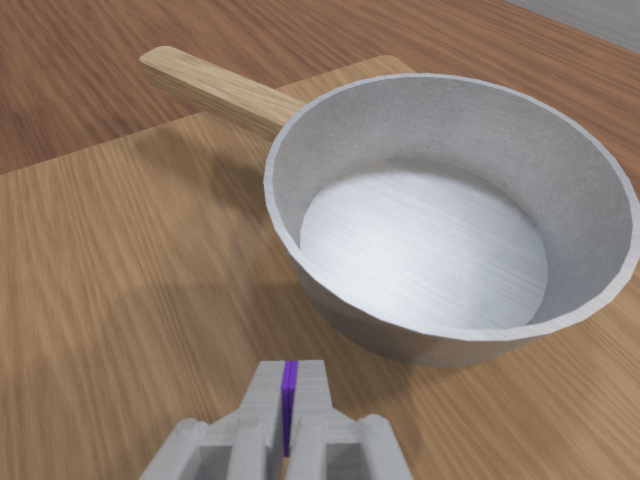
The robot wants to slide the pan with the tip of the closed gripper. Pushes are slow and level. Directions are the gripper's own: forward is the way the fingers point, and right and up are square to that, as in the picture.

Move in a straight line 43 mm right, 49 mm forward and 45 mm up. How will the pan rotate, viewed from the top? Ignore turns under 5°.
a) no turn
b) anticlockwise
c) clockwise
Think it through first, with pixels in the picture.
The push goes from (292, 392) to (395, 232).
In the picture, it goes mostly up.
The center of mass is at (412, 214). Projected to the push's height, it's at (416, 198).
The push's line passes through the center of mass.
Pushing up, through the center of mass, slides it with almost no turn.
Answer: a

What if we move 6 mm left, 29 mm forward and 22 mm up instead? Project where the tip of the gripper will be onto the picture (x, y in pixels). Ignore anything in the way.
(280, 301)

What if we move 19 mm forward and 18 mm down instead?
(297, 406)
